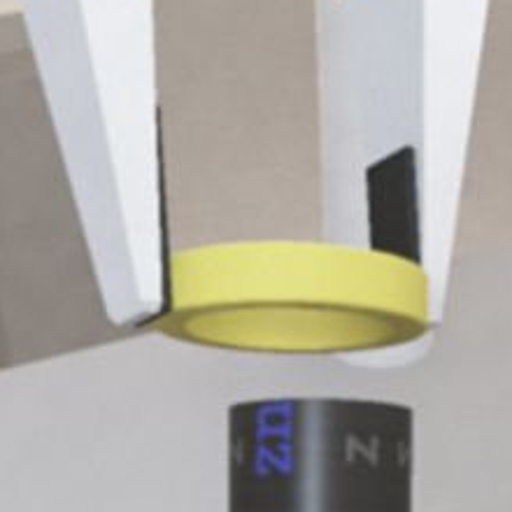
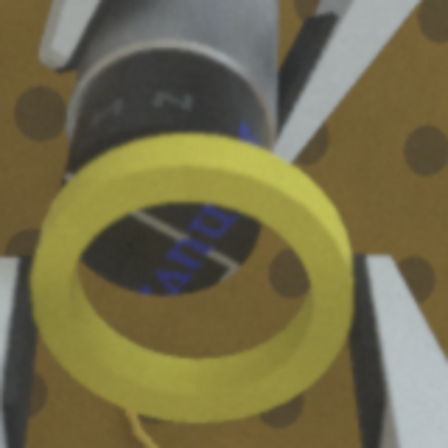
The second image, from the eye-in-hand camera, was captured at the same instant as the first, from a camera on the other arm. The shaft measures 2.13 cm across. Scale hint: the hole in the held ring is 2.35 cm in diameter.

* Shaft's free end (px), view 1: (320, 410)
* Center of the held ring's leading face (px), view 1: (289, 330)
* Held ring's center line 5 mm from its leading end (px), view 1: (290, 285)
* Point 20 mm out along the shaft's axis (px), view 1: (322, 231)
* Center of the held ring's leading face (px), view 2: (194, 268)
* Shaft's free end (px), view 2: (160, 214)
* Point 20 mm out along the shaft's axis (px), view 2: (144, 336)
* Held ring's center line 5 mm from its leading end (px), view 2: (191, 299)
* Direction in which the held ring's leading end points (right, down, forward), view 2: [0.06, -0.65, 0.76]
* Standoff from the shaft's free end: 8.6 mm
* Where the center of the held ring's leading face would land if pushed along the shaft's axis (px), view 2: (198, 219)
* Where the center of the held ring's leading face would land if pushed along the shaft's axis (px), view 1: (288, 408)
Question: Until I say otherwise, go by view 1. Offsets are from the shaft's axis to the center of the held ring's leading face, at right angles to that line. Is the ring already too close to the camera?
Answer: Yes
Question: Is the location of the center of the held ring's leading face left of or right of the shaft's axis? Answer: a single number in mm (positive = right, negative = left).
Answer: -3.7
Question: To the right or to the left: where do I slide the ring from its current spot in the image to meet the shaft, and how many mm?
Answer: To the right, 3.7 mm
